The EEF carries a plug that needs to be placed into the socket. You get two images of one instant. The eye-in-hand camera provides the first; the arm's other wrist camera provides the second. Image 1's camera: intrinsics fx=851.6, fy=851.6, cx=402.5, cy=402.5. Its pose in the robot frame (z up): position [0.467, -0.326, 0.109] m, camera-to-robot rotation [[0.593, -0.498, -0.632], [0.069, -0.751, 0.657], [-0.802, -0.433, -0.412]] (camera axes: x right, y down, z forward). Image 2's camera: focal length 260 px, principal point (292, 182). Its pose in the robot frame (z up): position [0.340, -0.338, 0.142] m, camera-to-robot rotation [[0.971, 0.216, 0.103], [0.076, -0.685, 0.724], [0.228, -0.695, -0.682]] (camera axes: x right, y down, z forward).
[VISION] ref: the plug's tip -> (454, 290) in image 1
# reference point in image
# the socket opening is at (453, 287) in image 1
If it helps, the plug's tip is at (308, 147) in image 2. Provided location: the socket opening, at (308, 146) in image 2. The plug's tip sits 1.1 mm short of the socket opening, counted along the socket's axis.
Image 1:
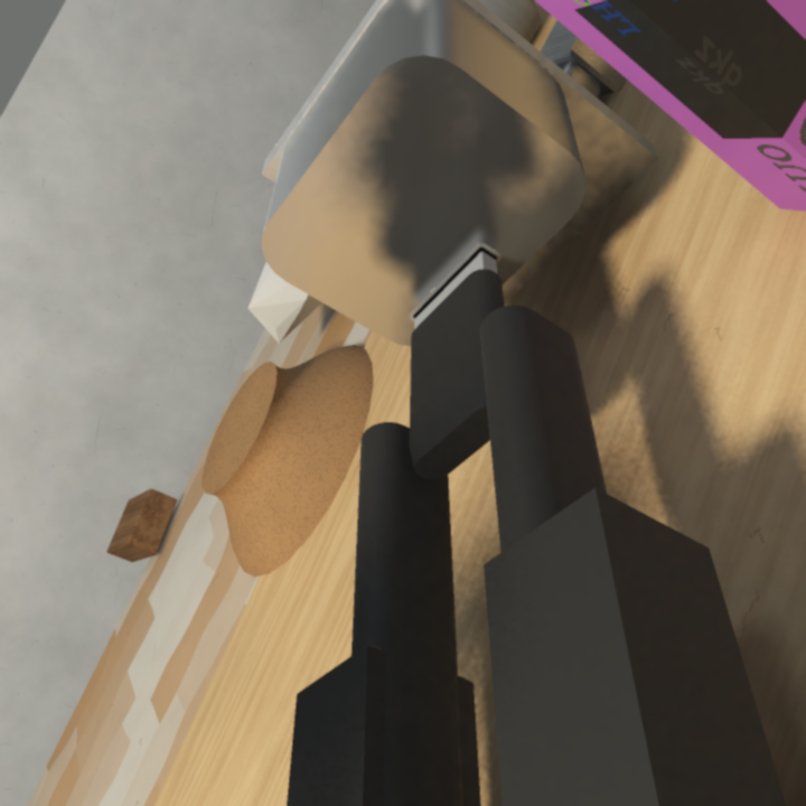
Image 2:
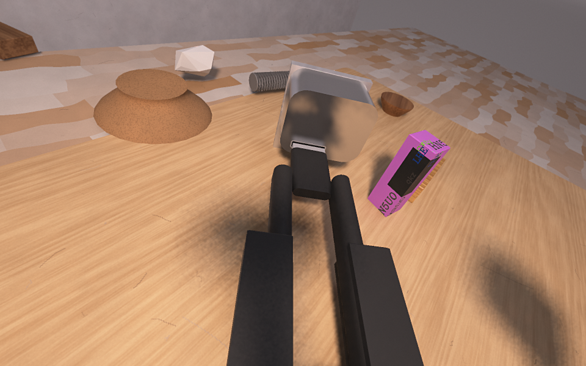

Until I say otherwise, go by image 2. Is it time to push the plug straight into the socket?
Yes. It's lined up and straight, so slide it straight in.
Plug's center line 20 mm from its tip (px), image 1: (456, 350)
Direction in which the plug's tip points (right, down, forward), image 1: [0.02, -0.71, 0.71]
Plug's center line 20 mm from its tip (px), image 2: (309, 165)
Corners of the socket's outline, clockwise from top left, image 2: (292, 141), (325, 147), (323, 152), (291, 146)
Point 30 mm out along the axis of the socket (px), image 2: (310, 174)
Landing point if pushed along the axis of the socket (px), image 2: (308, 146)
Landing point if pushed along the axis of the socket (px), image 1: (454, 287)
